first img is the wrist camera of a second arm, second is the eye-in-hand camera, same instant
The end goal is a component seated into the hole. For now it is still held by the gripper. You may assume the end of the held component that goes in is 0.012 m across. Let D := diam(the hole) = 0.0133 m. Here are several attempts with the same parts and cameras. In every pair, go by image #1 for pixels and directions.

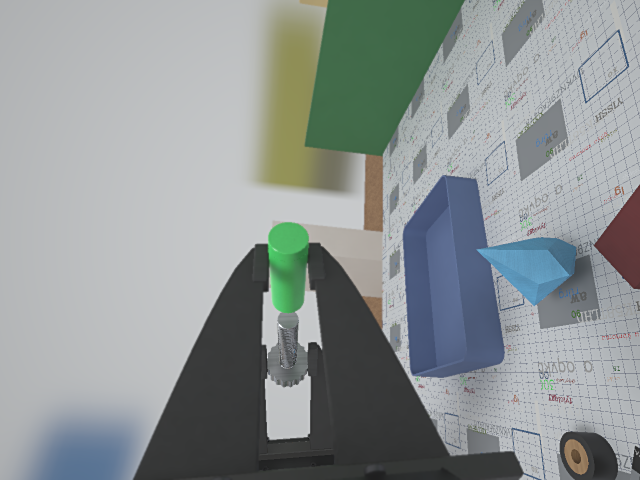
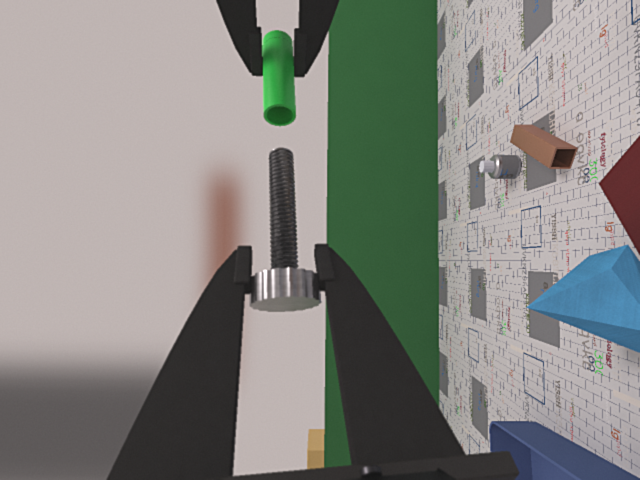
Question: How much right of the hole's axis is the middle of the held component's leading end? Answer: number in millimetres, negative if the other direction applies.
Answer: 0.0
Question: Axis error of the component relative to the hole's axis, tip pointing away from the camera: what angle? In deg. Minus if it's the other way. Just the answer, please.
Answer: 0
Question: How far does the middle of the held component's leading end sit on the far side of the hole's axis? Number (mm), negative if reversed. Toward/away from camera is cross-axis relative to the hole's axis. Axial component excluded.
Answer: 0.0
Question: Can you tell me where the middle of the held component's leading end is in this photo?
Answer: [288, 319]
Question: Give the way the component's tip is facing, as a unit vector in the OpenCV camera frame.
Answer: [0.07, -0.62, -0.78]

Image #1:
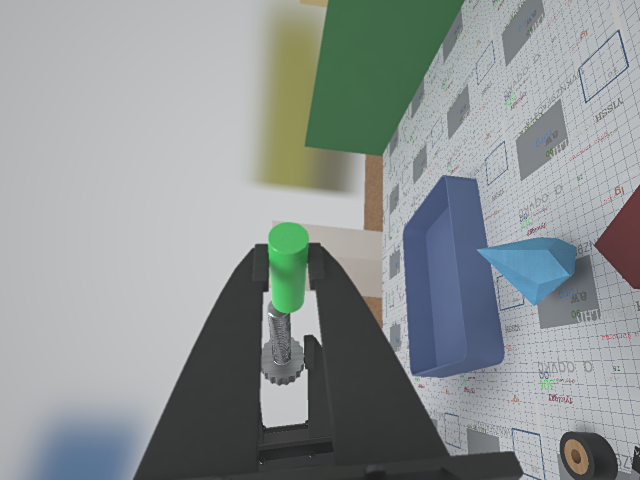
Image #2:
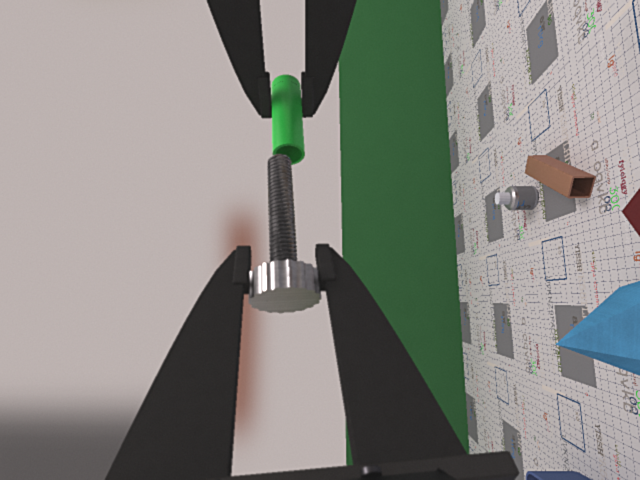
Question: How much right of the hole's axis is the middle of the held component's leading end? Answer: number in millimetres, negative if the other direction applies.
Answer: -4.7
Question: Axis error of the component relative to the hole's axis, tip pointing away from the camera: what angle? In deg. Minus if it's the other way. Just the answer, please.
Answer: 2
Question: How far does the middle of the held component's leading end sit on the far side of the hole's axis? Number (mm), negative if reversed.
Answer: -1.8
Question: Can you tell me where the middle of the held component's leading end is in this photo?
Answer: [278, 307]
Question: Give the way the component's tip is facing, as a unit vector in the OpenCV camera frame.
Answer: [0.05, -0.64, -0.77]

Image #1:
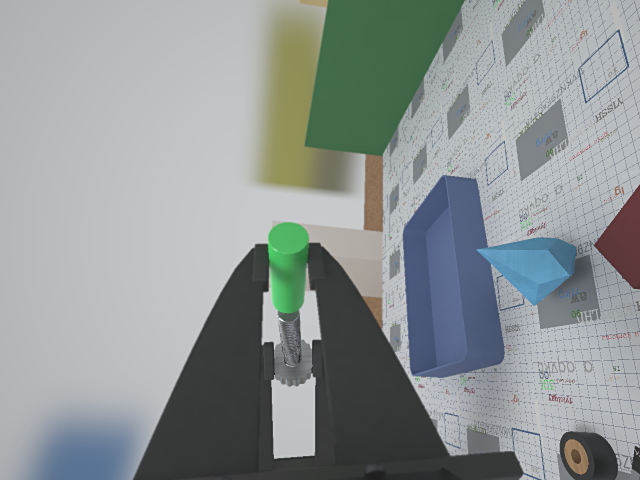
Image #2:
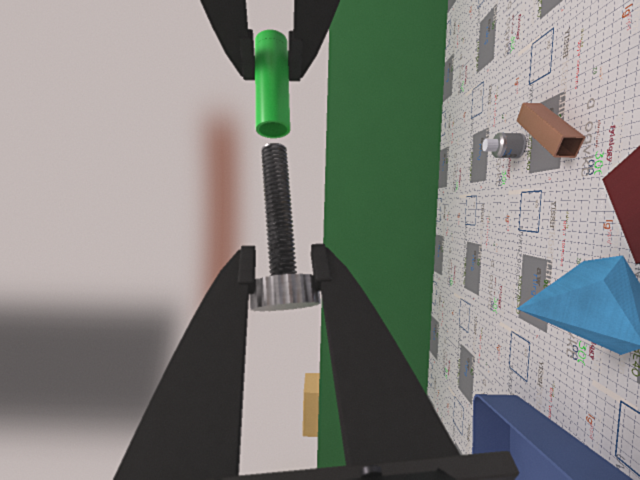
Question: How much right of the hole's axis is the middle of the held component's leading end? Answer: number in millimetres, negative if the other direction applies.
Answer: 0.2
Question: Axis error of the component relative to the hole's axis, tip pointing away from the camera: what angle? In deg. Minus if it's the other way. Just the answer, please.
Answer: 1
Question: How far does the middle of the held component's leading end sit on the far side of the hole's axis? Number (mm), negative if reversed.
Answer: -2.0
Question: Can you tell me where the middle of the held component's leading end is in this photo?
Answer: [288, 312]
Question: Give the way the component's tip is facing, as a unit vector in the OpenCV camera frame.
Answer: [0.02, -0.63, -0.77]

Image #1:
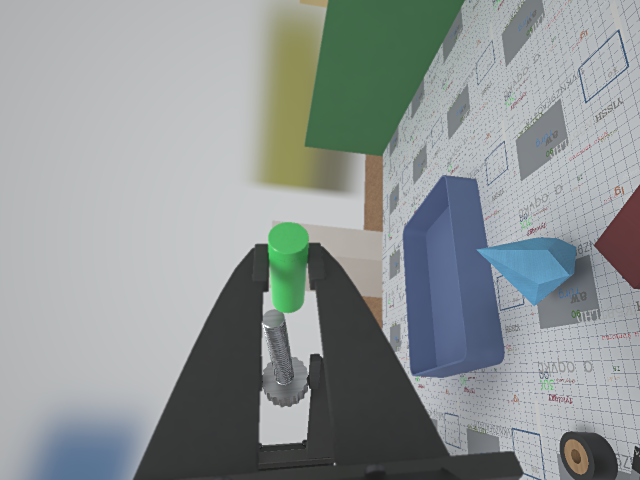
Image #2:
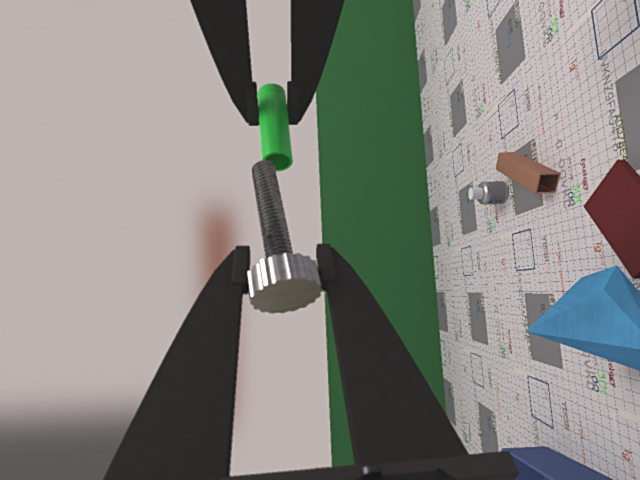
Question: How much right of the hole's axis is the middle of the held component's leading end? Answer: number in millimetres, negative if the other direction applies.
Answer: -7.6
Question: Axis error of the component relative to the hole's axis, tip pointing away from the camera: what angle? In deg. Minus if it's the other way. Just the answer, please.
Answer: 9
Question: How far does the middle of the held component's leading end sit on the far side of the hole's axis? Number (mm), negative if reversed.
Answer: -6.1
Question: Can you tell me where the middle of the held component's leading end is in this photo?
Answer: [273, 318]
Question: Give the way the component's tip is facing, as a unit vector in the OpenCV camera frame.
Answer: [-0.03, -0.73, -0.69]

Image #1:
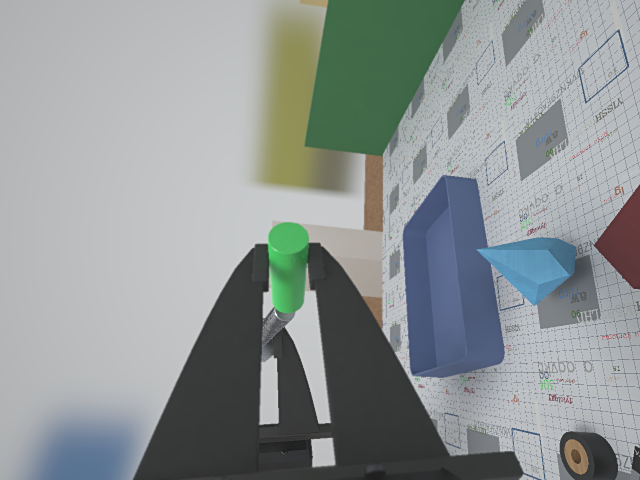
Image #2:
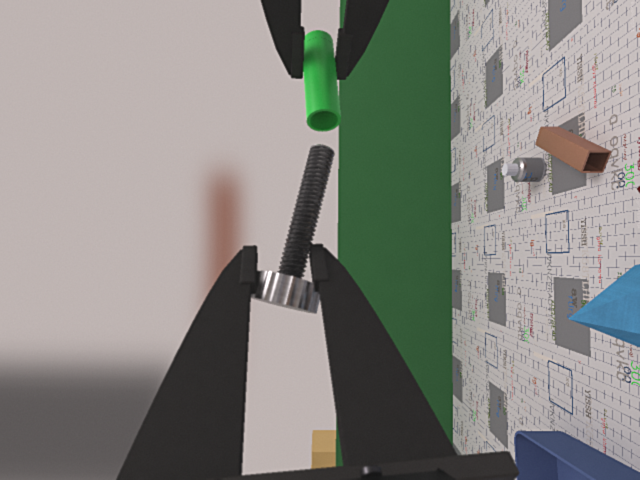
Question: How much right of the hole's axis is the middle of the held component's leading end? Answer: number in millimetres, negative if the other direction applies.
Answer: -1.5
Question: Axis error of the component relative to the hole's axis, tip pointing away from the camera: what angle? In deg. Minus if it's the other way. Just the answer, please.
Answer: -10
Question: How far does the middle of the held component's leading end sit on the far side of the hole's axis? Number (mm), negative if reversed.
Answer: 1.5
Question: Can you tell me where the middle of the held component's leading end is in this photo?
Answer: [285, 310]
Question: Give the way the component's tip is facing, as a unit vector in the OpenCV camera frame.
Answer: [0.35, -0.46, -0.82]
